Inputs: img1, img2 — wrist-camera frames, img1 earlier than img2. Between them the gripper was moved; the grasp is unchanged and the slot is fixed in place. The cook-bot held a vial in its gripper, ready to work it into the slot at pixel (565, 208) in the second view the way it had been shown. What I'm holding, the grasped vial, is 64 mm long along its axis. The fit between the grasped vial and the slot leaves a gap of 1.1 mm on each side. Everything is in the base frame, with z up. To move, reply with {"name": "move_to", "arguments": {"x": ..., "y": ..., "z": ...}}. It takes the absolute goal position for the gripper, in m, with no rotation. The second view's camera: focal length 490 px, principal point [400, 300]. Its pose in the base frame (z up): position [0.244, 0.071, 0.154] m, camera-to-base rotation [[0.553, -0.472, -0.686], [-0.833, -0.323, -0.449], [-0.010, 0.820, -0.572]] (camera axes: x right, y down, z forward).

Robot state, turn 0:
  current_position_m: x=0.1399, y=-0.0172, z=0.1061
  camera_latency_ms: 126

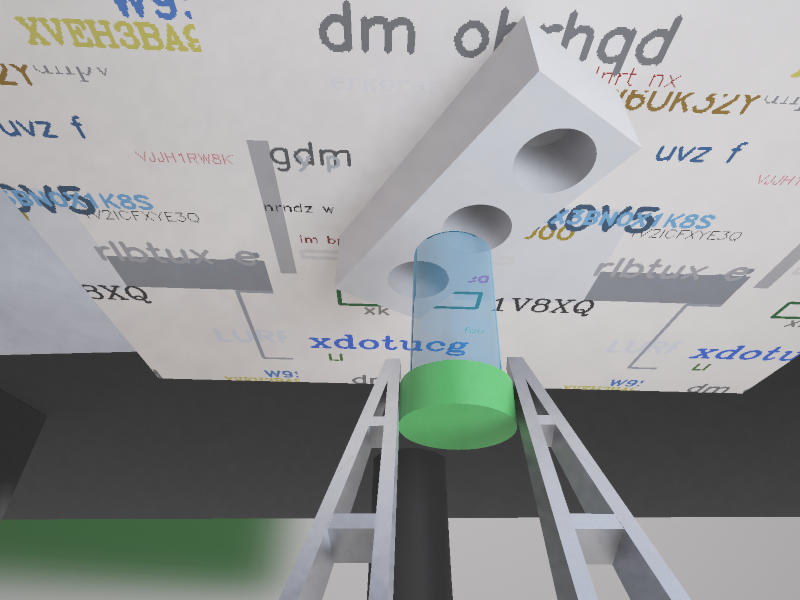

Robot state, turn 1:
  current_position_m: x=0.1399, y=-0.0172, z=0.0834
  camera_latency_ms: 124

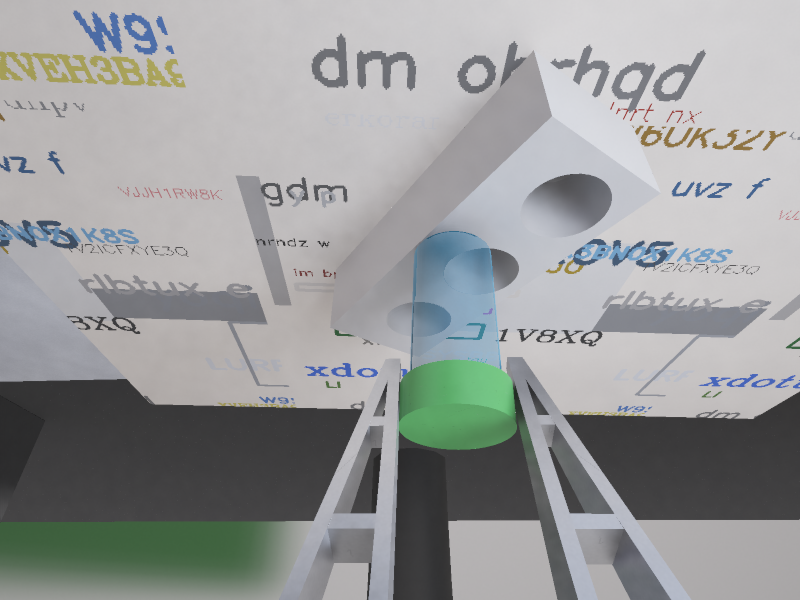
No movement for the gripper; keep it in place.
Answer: {"name": "move_to", "arguments": {"x": 0.1399, "y": -0.0172, "z": 0.0834}}

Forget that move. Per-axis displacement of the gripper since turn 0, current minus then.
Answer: x=0.0000, y=0.0000, z=-0.0227

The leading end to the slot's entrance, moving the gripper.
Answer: {"name": "move_to", "arguments": {"x": 0.1746, "y": -0.0380, "z": 0.0767}}

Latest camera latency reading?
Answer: 124 ms
